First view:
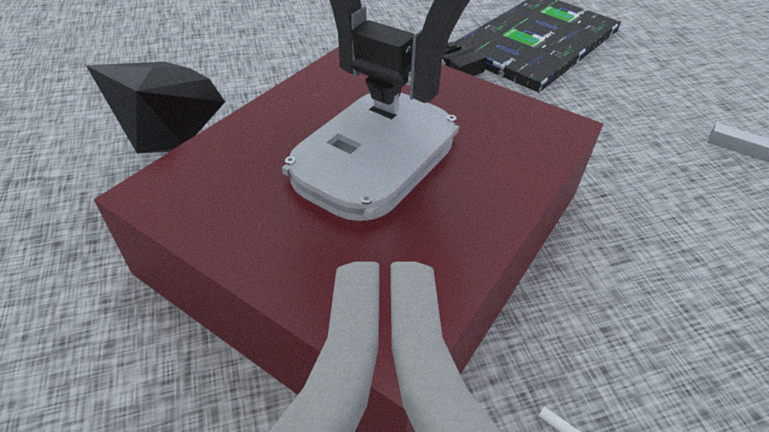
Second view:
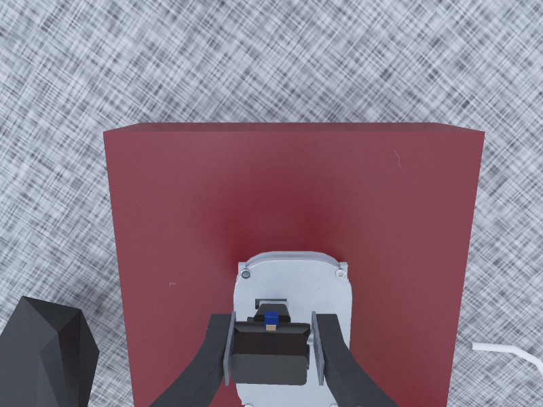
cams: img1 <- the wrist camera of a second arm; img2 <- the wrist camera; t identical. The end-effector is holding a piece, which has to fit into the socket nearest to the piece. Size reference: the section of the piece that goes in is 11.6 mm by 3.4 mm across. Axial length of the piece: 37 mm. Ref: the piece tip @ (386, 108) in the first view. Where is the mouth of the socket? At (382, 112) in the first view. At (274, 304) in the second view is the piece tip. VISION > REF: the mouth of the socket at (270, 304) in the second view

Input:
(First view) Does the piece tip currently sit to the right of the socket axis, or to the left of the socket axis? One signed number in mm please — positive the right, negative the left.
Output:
2

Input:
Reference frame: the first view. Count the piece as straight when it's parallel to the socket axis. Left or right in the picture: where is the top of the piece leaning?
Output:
Left

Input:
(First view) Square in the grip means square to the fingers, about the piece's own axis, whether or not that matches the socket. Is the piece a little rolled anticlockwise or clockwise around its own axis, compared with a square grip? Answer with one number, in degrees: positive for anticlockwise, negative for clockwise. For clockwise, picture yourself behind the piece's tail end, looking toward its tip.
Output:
0

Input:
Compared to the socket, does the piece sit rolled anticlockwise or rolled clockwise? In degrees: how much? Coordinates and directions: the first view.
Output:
0°
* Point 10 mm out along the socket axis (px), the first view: (383, 93)
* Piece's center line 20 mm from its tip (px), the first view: (384, 70)
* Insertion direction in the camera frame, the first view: [-0.03, 0.70, 0.72]
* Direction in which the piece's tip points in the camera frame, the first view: [0.04, 0.67, 0.74]
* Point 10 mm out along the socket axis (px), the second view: (270, 317)
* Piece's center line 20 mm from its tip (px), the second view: (271, 335)
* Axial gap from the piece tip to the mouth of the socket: 2 mm
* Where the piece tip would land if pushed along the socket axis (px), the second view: (274, 302)
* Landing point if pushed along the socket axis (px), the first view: (386, 112)
